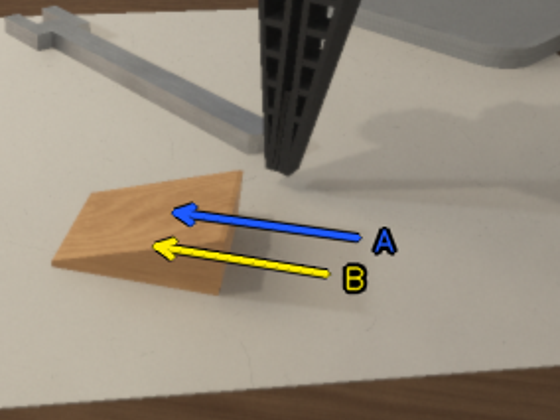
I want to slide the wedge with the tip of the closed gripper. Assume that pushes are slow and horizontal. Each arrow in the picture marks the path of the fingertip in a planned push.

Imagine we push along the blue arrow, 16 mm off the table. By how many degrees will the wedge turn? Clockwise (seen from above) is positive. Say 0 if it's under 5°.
0
